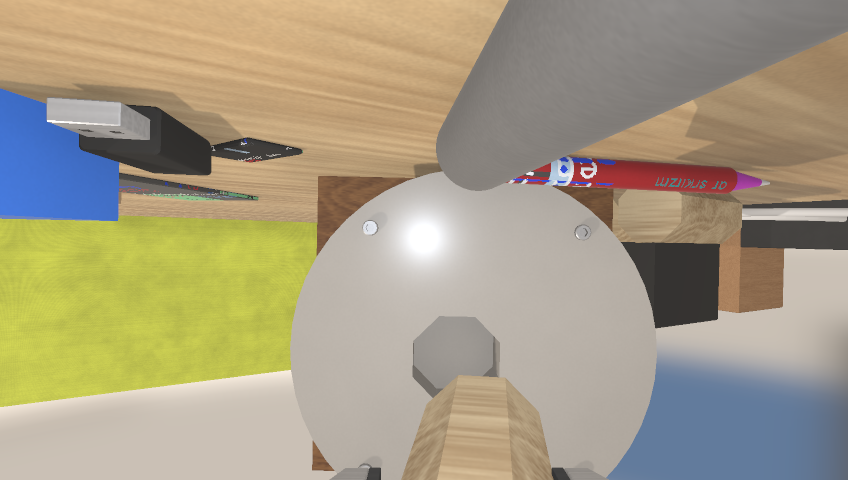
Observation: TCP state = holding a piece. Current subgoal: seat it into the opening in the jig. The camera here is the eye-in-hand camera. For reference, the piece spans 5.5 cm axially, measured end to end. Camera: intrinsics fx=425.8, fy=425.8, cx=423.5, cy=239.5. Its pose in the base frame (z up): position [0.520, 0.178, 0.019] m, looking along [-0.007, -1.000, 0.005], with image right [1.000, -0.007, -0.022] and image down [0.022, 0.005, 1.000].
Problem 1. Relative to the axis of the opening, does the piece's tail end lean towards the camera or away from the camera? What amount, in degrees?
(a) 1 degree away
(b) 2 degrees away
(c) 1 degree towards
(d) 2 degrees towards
b
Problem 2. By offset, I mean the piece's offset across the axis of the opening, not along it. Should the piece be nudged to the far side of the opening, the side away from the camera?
No
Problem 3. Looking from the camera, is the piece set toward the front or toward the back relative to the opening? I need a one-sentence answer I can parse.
It is set toward the back.
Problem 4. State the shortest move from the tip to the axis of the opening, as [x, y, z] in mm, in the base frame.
[-2.4, 0.0, -3.0]
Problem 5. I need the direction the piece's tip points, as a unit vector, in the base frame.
[0.15, -0.99, -0.08]
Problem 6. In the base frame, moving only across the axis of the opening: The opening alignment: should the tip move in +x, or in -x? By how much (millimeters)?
-x, 2 mm
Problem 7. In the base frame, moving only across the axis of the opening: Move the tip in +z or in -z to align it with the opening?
-z
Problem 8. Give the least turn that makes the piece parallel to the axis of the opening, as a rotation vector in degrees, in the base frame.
[-5, 0, -9]
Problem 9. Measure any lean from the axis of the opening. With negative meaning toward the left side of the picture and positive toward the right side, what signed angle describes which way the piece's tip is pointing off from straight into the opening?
+10°
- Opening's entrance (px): (456,359)
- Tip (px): (481,430)
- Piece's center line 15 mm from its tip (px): (479,468)
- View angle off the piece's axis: 29 degrees
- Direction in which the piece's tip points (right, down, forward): [0.16, -0.08, 0.98]
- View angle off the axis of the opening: 17 degrees
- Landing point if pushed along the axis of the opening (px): (463,368)
